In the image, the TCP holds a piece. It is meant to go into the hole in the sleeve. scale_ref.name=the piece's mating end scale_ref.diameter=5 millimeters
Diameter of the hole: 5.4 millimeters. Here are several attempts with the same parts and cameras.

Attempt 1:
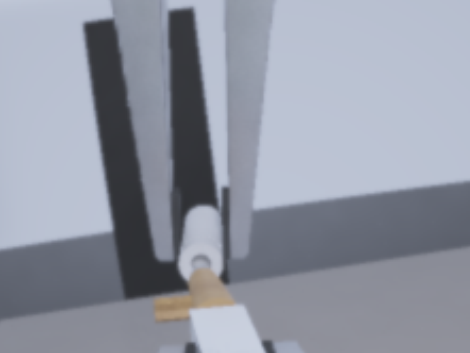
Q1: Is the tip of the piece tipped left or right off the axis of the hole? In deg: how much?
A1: Left, 8.7 degrees
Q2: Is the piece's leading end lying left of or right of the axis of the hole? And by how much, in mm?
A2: Right, 0.1 mm
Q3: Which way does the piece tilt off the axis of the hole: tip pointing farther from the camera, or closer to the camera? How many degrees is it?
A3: Closer, 1.1 degrees
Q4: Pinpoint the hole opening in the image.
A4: (200,264)
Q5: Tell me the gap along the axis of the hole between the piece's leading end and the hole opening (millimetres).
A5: 7.3 mm

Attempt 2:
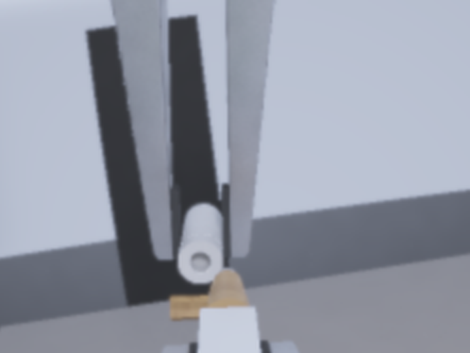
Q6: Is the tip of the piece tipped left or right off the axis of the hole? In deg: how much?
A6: Left, 0.3 degrees
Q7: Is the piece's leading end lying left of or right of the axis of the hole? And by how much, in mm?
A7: Right, 6.8 mm
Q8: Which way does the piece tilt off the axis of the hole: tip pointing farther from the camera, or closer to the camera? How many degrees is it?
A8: Closer, 0.7 degrees
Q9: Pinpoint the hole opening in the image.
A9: (200,262)
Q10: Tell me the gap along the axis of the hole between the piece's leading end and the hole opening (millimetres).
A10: 2.5 mm

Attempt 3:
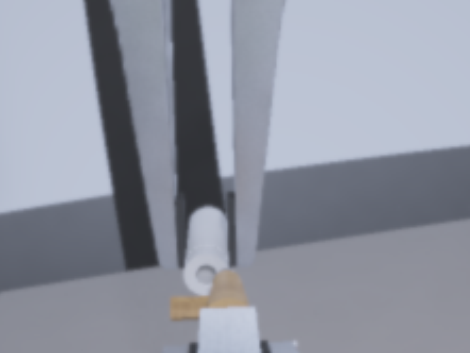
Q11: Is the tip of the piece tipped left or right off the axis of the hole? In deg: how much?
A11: 0.0 degrees
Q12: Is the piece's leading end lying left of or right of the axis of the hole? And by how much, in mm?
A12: Right, 5.2 mm
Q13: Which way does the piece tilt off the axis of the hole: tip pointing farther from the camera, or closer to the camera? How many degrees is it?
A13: Farther, 3.1 degrees
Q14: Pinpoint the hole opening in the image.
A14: (206,275)
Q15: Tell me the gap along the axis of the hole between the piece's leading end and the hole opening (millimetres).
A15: 0.3 mm

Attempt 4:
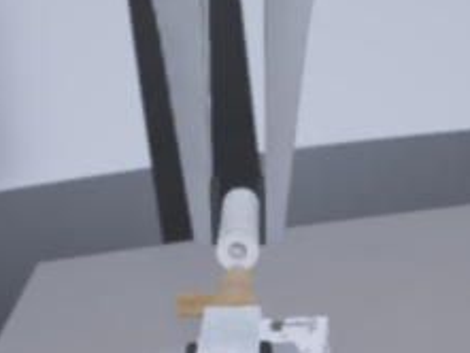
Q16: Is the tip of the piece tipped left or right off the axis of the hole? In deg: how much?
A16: Right, 0.7 degrees
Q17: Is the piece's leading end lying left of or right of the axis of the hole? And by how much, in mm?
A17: Right, 0.5 mm
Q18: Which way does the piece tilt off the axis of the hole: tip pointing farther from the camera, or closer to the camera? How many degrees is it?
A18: Farther, 3.2 degrees
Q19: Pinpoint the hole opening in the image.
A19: (237,252)
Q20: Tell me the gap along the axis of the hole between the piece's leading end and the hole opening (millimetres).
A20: 17.9 mm
